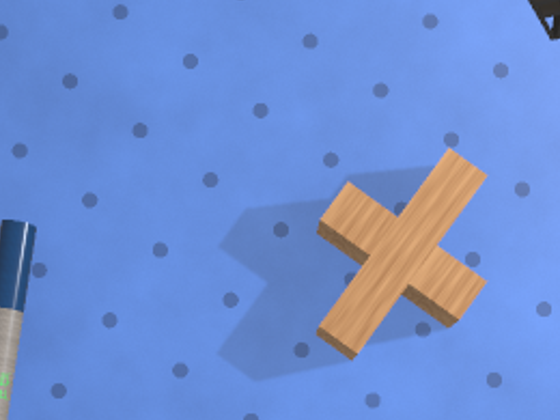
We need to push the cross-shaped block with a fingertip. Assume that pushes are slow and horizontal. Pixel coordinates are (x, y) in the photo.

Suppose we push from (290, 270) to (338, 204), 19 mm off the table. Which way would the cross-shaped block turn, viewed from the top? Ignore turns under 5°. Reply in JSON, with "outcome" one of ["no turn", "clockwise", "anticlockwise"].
{"outcome": "clockwise"}
